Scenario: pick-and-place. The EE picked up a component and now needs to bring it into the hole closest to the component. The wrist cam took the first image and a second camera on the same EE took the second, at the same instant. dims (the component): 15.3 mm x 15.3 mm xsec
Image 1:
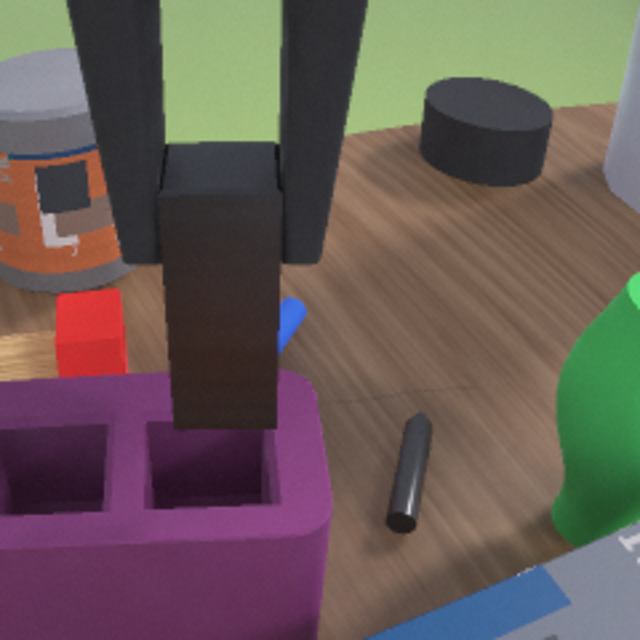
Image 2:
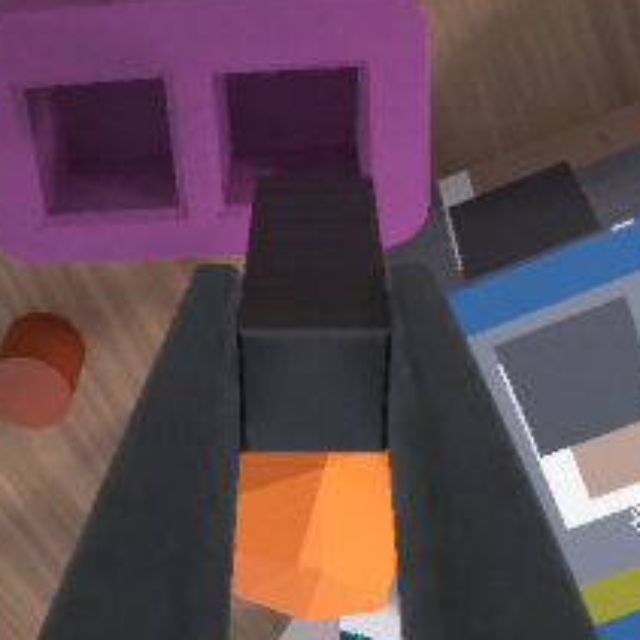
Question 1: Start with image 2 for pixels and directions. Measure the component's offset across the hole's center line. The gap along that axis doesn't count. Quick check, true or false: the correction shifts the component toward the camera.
True
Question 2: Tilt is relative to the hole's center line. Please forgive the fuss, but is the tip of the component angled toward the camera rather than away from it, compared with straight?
No
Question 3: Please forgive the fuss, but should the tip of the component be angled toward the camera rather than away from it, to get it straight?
Yes
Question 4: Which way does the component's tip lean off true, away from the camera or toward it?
Away
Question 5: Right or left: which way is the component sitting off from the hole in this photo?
right
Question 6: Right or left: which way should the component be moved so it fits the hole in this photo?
left
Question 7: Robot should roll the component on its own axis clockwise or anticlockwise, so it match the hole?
anticlockwise
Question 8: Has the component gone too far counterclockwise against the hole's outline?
No
